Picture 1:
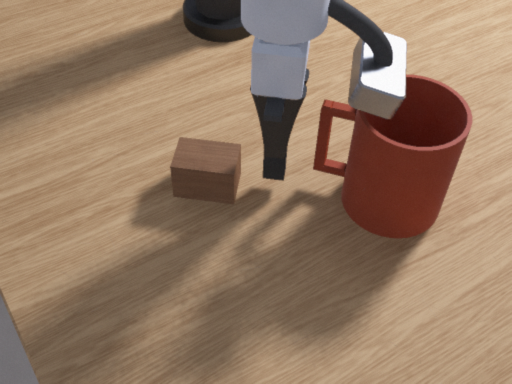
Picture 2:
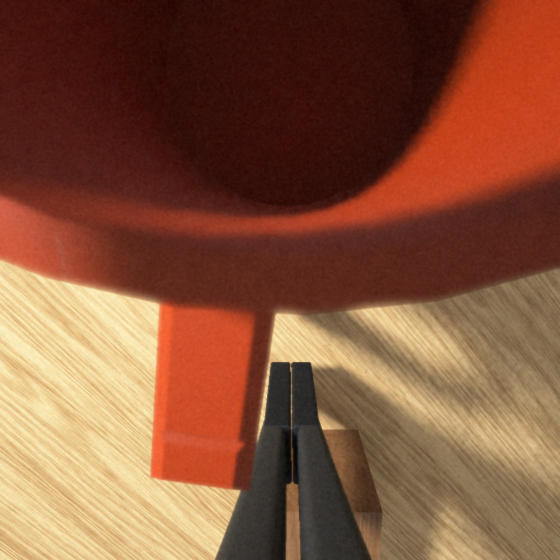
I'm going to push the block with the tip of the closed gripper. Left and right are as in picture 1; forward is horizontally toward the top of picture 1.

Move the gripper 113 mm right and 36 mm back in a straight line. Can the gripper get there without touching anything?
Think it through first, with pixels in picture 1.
Path of the gripper's tip: (274, 173) to (408, 206)
Height above the table: 14 mm to 14 mm
After 19 mm, a finger hits the mug at (321, 108).
Answer: No.
